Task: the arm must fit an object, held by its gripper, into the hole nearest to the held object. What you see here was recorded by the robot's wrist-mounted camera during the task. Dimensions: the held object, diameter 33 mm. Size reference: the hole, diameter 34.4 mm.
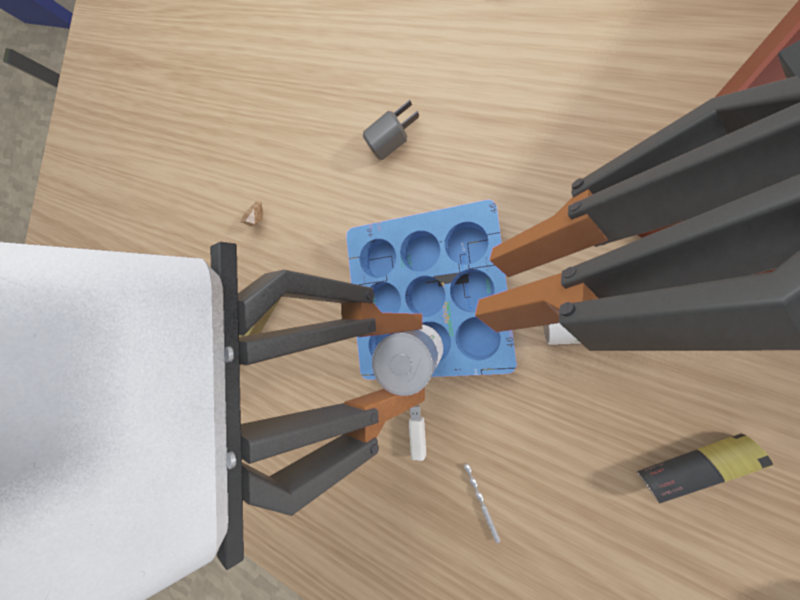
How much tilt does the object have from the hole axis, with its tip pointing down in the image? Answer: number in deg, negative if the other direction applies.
0
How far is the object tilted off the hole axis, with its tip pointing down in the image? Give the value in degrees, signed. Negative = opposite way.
0
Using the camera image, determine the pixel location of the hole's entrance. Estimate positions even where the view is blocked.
[430, 342]
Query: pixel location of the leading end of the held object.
[419, 347]
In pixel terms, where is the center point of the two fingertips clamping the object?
[413, 356]
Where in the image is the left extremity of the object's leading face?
[397, 346]
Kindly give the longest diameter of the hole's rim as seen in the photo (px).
42 px
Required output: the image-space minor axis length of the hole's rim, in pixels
40 px
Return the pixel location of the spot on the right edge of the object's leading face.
[442, 348]
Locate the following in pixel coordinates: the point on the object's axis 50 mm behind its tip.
[405, 360]
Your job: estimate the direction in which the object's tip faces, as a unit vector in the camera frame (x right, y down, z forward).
[0.22, 0.01, 0.97]
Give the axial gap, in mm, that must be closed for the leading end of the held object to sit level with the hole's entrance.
Unclear from nearly end-on: probably 19 to 45 mm. A look from the side would help.
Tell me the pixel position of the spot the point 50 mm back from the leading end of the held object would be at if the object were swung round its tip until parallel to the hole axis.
[399, 360]
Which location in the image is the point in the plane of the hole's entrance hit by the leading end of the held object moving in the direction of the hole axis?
[429, 342]
